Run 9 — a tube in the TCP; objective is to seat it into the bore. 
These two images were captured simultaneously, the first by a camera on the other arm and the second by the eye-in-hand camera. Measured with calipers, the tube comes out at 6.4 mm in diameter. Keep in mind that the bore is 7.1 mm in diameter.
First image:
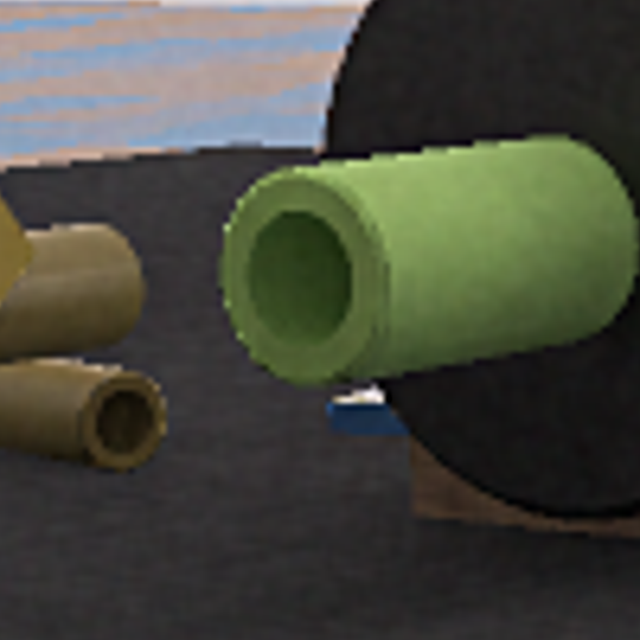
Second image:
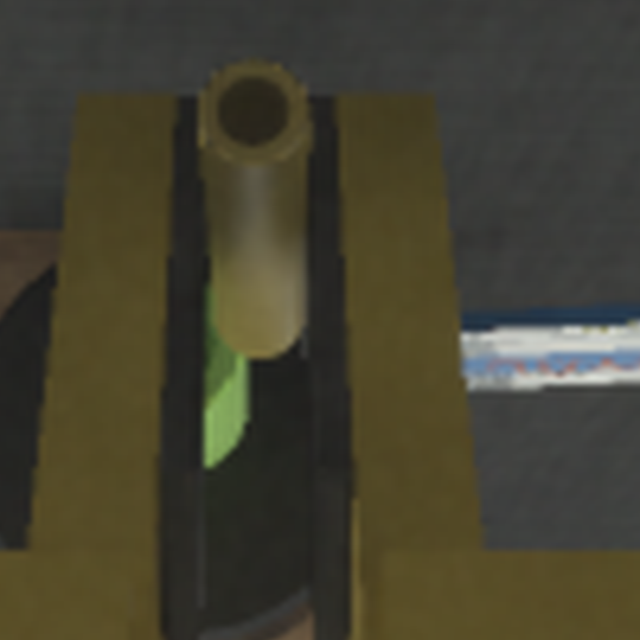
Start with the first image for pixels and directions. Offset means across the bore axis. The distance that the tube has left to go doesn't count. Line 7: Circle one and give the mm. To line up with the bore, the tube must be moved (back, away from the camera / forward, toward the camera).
Forward, toward the camera, 6.7 mm
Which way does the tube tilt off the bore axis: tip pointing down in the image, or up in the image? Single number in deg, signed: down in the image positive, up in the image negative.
-0.1
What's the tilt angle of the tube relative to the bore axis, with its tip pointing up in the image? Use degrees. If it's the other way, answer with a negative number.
0.1
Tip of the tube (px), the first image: x=95, y=286
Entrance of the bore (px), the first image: x=299, y=278
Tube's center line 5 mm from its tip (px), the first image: x=28, y=296
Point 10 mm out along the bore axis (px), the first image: x=170, y=298
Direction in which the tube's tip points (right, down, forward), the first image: [0.54, -0.04, 0.84]
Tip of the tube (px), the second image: x=259, y=315
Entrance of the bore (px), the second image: x=169, y=341
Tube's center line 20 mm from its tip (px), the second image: x=257, y=238
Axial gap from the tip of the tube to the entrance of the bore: 8.1 mm
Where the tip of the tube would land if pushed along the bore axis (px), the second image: x=259, y=342
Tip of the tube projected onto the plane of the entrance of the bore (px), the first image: x=200, y=270
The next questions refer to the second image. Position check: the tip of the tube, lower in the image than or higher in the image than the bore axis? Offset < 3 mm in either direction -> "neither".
neither
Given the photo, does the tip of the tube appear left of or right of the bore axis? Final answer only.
Right
